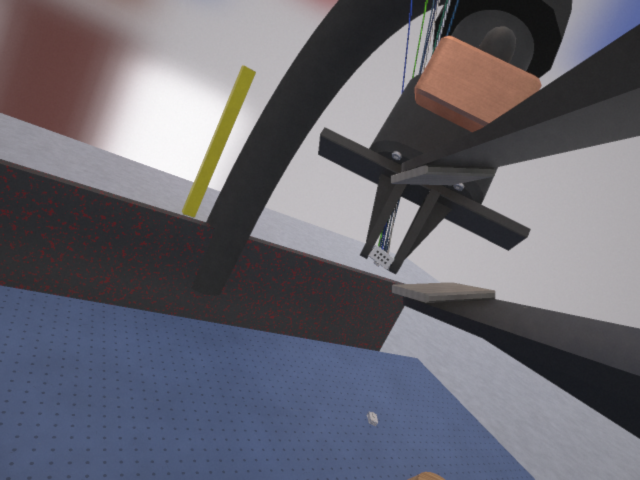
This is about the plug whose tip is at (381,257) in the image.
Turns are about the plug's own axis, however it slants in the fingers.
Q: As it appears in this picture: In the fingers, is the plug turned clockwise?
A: Yes
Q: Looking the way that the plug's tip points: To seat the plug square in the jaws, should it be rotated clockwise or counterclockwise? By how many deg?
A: Clockwise, 9°
